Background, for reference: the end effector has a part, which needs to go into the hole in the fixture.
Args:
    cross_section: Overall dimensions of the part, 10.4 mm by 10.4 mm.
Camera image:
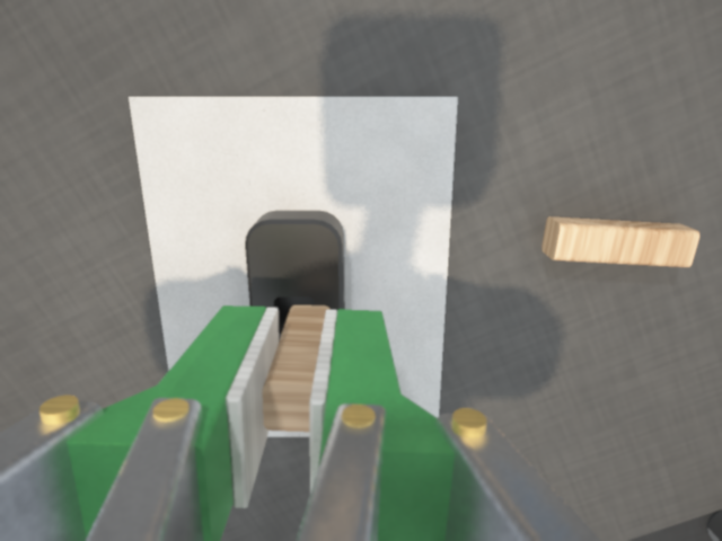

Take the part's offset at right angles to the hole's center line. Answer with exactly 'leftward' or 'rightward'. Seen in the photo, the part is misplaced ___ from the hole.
rightward
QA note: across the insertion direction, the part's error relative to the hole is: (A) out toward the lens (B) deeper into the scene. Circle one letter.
A
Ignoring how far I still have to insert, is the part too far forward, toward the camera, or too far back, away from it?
It's too far forward.
